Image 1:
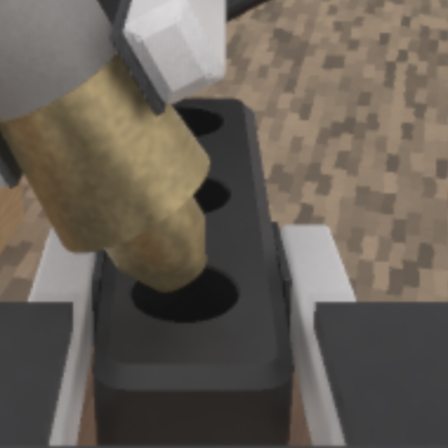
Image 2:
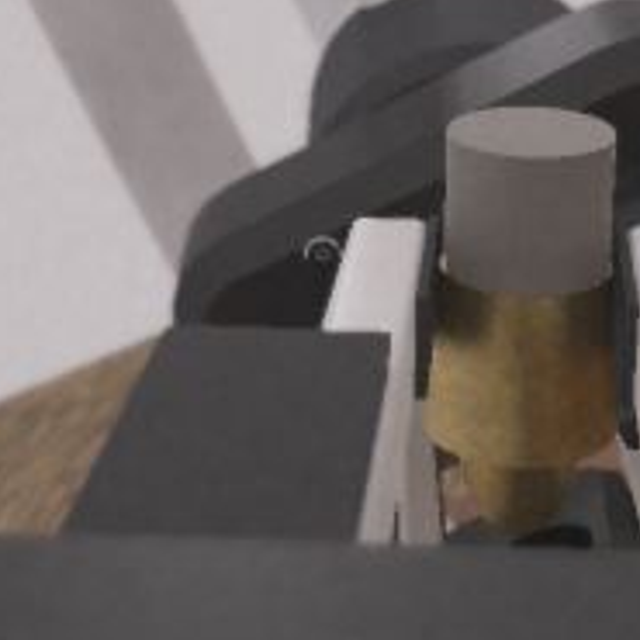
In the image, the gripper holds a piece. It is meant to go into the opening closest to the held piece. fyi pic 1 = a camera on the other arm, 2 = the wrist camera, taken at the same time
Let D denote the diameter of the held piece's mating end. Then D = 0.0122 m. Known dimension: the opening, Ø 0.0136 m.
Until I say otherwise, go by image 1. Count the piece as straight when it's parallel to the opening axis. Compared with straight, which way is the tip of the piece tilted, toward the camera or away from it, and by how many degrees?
Toward the camera, 2°
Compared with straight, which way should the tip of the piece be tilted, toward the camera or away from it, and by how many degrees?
Away from the camera, 2°
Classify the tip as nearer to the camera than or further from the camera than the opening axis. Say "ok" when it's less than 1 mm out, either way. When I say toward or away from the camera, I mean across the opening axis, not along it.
Nearer
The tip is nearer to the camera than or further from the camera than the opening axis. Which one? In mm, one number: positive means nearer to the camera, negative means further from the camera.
2.7
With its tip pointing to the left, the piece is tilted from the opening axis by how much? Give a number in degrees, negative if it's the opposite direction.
-29
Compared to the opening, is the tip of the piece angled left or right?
Right.
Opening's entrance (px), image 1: x=184, y=291
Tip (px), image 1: x=180, y=273
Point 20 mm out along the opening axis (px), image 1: x=185, y=148
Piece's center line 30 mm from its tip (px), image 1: x=51, y=66
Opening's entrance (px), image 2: x=532, y=564
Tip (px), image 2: x=517, y=516
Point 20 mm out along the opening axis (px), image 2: x=443, y=410
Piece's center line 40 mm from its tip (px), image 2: x=530, y=153
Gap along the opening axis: 4.4 mm
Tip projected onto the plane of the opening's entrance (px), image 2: x=536, y=549
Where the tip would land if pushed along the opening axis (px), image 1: x=180, y=303
